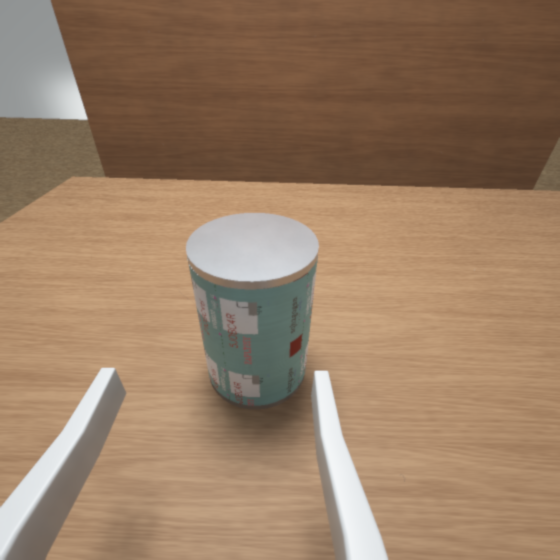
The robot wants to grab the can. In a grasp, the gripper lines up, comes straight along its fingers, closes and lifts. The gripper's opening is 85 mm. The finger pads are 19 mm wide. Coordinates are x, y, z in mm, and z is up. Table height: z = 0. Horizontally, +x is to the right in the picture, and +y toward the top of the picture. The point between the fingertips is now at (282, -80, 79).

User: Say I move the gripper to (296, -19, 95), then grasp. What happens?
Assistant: It's held firmly, and lifts cleanly.

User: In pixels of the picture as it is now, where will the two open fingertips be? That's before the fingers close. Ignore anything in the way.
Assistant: (179, 271) and (330, 274)

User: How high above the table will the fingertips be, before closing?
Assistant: 95 mm
